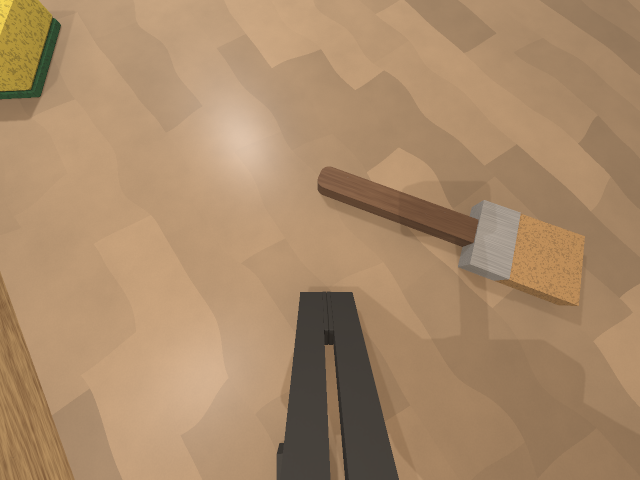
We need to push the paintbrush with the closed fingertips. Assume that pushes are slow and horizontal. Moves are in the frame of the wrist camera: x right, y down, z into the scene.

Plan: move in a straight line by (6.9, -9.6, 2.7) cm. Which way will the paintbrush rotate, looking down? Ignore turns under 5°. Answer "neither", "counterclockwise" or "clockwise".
clockwise

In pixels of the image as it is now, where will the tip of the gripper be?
(414, 163)

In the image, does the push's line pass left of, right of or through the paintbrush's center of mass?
Left of it

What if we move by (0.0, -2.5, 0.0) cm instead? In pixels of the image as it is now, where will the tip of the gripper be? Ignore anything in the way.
(326, 259)

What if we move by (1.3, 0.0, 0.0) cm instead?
(347, 297)
